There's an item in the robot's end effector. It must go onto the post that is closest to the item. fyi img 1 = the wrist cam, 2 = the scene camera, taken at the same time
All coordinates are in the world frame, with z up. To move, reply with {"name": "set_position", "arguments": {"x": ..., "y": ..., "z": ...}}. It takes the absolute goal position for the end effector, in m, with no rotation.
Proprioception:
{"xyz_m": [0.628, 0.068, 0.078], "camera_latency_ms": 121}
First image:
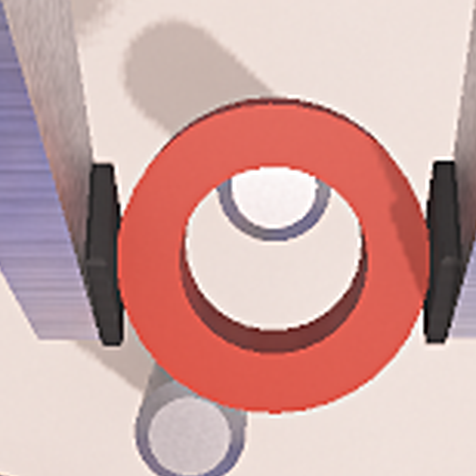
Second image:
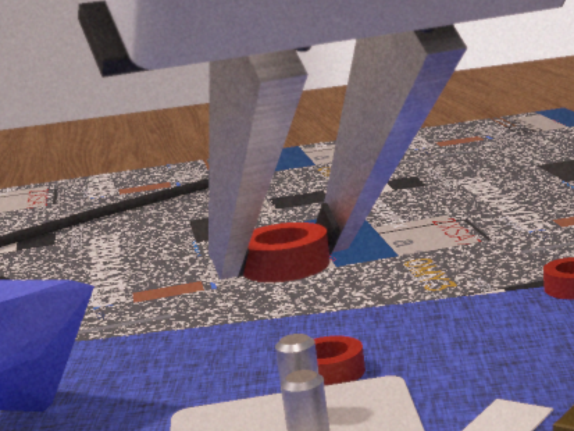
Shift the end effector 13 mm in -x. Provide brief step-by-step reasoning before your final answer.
Now at [0.628, 0.068, 0.078]
Move by [-0.013, 0.000, 0.000]
x: 0.628 - 0.013 = 0.615
y: 0.068 + 0.000 = 0.068
z: 0.078 + 0.000 = 0.078
Final answer: {"name": "set_position", "arguments": {"x": 0.615, "y": 0.068, "z": 0.078}}
